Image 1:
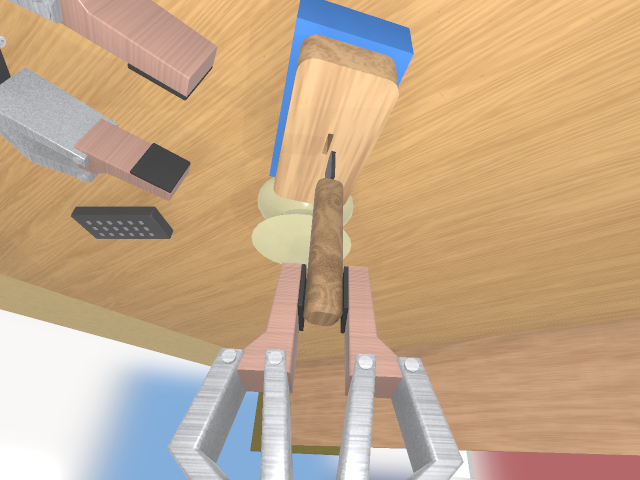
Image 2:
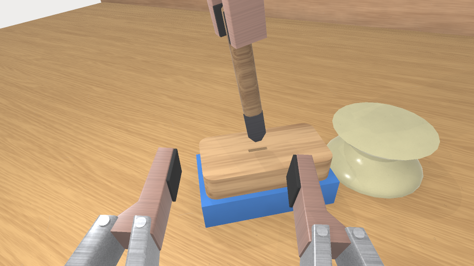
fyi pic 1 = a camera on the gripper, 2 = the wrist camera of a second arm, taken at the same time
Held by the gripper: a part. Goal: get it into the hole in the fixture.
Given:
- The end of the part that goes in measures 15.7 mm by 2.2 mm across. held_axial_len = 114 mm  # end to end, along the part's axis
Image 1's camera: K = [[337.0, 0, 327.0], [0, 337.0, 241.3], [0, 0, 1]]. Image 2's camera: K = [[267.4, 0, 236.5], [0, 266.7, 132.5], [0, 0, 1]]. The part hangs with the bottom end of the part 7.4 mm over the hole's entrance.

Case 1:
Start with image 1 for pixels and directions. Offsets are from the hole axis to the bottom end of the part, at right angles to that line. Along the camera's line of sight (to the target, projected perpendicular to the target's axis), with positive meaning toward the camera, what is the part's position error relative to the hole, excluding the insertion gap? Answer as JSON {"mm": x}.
{"mm": -1.6}

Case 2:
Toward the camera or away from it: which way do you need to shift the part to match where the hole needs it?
Toward

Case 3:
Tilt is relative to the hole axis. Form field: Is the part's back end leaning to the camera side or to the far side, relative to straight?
The back end leans 9° to the camera side.

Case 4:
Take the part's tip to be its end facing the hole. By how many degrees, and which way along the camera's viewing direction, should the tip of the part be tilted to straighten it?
9° toward the camera

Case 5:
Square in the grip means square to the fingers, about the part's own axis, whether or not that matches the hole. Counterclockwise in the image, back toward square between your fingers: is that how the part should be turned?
Yes

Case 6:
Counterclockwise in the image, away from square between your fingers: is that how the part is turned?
No

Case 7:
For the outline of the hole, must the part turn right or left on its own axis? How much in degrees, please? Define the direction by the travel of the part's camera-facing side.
0°

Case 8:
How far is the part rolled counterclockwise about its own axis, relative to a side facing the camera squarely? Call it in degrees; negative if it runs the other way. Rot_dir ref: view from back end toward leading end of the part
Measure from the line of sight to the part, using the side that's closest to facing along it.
-14
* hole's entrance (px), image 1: [327, 144]
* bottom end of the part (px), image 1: [330, 154]
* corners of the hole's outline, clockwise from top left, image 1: [328, 133], [333, 134], [326, 154], [321, 153]
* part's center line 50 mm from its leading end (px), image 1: [327, 209]
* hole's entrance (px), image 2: [257, 149]
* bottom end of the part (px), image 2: [258, 141]
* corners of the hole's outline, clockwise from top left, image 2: [248, 149], [266, 146], [267, 149], [248, 152]
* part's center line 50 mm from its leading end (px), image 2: [249, 93]
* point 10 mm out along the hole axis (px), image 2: [257, 140]
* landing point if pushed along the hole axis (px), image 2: [258, 147]
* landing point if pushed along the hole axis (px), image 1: [331, 146]

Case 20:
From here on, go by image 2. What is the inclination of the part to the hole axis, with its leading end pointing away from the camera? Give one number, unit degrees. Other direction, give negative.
4

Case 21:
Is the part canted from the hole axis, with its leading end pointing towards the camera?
no
